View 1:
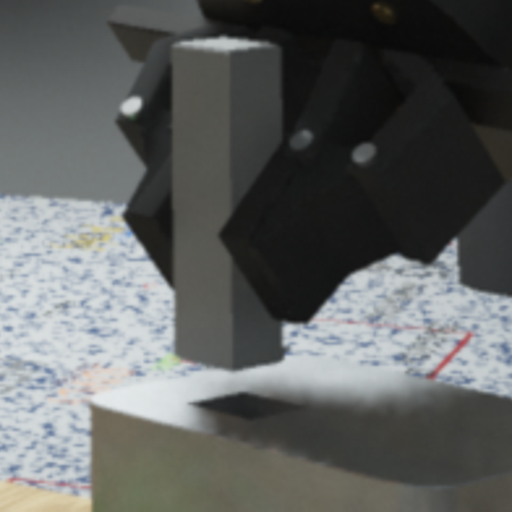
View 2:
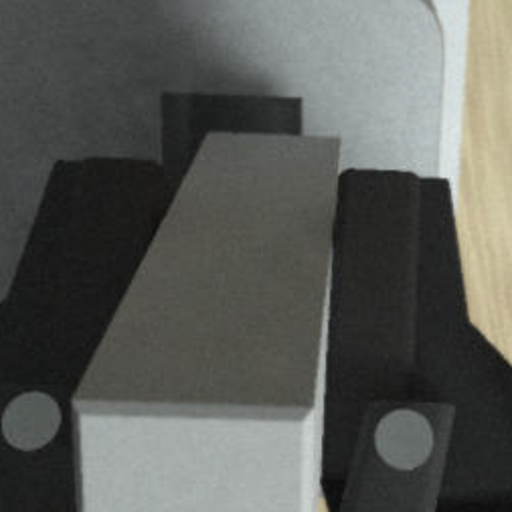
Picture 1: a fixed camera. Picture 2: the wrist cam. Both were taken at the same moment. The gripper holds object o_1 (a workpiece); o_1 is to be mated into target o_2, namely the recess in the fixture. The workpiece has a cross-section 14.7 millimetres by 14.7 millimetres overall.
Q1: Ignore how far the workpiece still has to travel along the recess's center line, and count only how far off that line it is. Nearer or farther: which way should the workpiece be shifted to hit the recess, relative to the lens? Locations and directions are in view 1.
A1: Nearer
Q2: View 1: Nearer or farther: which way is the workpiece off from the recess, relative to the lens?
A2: Farther
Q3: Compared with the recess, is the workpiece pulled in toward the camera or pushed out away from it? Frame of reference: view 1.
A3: Pushed out
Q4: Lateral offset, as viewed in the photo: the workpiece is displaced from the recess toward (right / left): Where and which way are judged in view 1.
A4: Left
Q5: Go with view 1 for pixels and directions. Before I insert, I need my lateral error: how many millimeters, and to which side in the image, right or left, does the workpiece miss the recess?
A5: 3.2 mm, left
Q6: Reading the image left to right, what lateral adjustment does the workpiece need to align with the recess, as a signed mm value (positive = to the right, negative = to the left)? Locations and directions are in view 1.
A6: +3.2 mm
